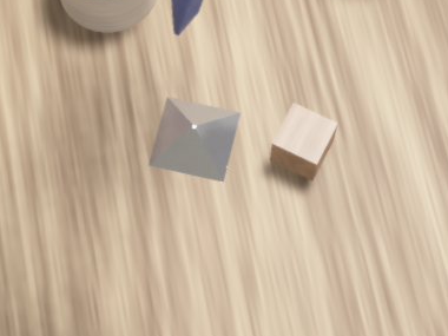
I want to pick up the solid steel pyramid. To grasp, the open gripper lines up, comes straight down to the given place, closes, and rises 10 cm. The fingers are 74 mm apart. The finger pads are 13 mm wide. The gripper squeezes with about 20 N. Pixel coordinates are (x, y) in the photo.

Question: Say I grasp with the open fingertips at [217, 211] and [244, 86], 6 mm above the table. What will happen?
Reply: The fingers miss it, and close on air.
